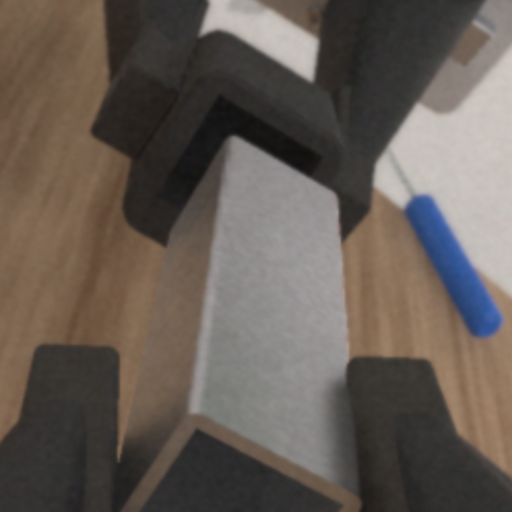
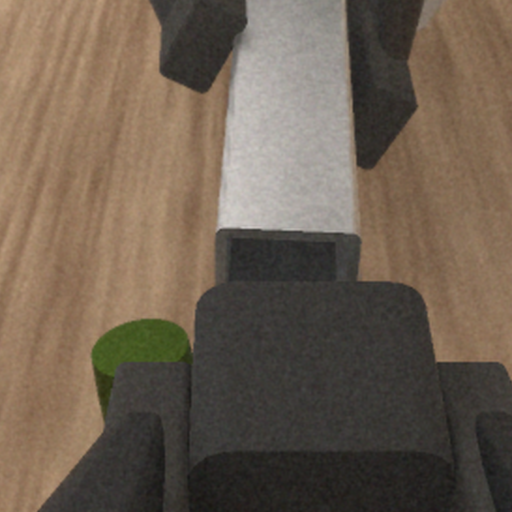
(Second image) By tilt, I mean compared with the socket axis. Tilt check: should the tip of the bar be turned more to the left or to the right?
right
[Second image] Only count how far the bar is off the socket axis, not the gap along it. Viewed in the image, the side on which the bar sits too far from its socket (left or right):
Left
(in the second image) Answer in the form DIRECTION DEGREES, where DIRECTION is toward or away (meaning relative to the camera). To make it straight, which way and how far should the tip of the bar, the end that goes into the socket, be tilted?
away 2
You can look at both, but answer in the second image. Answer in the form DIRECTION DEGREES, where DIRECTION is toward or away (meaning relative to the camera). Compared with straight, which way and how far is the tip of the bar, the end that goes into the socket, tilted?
toward 2
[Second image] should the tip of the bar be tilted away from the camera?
yes
